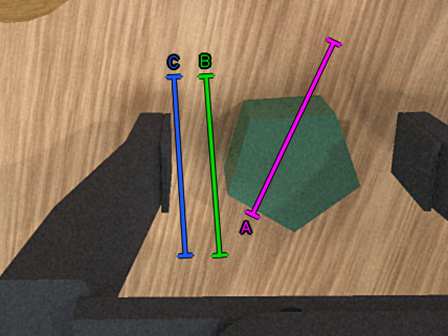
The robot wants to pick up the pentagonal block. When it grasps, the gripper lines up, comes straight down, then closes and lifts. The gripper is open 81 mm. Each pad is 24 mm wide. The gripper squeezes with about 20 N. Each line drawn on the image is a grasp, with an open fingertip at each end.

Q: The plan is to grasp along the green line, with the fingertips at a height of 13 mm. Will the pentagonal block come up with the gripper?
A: No
